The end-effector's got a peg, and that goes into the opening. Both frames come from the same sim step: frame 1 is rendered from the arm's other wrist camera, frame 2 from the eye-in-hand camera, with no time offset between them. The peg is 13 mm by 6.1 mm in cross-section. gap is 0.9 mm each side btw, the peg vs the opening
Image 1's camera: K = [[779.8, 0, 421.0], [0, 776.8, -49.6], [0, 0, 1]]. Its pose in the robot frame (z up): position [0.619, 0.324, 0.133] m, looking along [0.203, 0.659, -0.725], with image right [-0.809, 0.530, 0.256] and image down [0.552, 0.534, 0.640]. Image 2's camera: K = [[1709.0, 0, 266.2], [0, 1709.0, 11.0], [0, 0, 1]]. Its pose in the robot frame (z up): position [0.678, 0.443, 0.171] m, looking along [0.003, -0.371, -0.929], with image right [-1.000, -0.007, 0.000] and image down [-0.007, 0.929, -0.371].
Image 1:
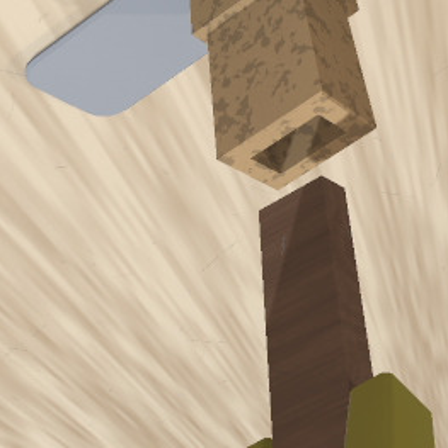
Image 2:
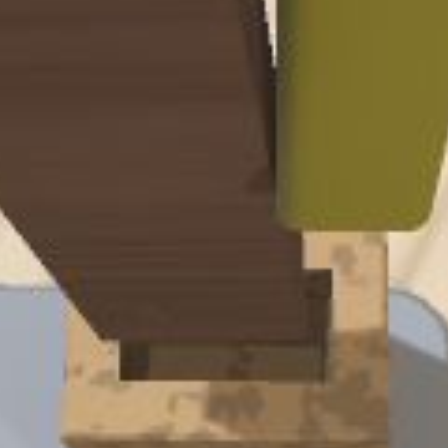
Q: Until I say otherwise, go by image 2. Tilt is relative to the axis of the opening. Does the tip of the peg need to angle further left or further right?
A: Further left
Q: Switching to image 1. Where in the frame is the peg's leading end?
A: (301, 199)
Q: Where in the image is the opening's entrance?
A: (298, 145)
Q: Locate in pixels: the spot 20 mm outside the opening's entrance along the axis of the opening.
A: (317, 252)
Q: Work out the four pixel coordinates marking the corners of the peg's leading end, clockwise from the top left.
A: (258, 210), (321, 175), (344, 188), (283, 222)
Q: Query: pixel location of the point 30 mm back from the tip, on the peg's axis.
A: (322, 397)
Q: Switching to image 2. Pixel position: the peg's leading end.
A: (204, 293)
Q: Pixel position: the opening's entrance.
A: (227, 324)
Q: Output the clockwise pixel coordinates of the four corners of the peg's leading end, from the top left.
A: (105, 249), (304, 246), (305, 339), (102, 342)
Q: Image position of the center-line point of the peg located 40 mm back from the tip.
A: (115, 87)
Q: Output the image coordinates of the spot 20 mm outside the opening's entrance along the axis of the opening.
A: (219, 256)
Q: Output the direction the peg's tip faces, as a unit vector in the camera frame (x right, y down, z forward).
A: [0.06, 0.37, 0.93]
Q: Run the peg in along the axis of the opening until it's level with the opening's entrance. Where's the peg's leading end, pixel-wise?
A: (209, 324)
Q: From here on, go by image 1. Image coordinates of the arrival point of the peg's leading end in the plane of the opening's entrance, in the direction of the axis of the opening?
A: (293, 148)
